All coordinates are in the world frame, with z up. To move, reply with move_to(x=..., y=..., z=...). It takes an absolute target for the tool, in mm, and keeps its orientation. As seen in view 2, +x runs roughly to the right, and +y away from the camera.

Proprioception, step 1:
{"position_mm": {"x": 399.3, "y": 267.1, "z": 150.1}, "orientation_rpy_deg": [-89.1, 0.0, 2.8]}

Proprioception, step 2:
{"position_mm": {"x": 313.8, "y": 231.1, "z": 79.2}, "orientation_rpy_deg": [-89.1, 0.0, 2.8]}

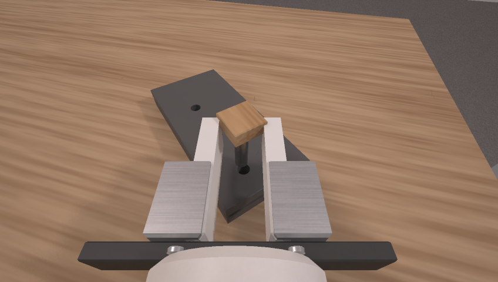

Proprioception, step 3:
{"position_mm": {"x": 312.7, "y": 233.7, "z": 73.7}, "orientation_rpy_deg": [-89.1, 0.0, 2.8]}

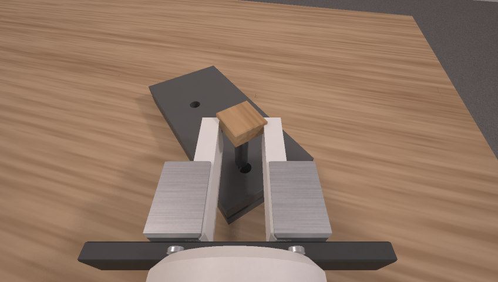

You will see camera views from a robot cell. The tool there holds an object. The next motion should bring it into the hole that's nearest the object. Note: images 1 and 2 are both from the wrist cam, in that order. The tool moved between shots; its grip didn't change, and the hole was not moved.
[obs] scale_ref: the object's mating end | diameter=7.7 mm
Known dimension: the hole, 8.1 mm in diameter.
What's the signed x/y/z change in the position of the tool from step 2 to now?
{"x": -1.1, "y": 2.6, "z": -5.5}
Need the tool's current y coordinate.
233.7 mm
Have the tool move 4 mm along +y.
move_to(x=312.7, y=237.7, z=73.7)
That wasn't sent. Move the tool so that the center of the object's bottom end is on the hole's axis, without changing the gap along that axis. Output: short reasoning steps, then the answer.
Now at {"x": 312.7, "y": 233.7, "z": 73.7}
Move by {"x": 2.4, "y": -3.7, "z": 0.0}
x: 312.7 + 2.4 = 315.1
y: 233.7 - 3.7 = 230.0
z: 73.7 + 0.0 = 73.7
Answer: move_to(x=315.1, y=230.0, z=73.7)
